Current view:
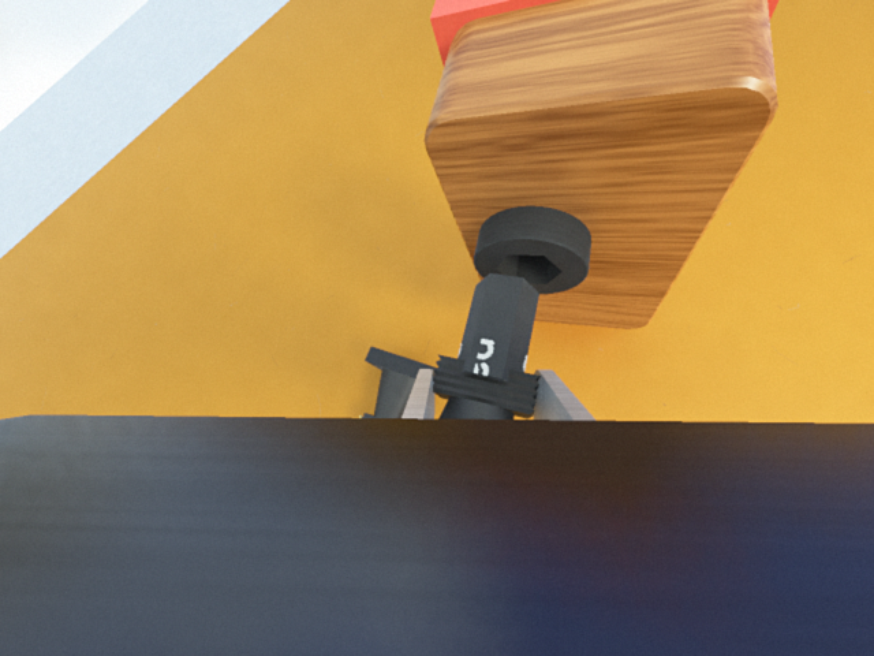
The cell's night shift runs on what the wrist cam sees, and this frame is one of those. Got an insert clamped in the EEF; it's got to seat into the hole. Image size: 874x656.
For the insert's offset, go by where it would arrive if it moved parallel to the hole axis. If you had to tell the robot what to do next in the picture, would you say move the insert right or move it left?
I'd say move it right.

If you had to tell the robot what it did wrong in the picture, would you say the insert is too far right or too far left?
I'd say it's too far left.

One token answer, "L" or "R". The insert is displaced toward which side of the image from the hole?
L

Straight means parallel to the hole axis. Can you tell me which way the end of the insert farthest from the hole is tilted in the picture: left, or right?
Left

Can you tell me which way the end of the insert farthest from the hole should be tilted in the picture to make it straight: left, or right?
Right

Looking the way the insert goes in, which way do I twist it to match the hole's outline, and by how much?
Counterclockwise, 6°

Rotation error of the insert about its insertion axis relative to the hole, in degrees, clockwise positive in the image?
+6
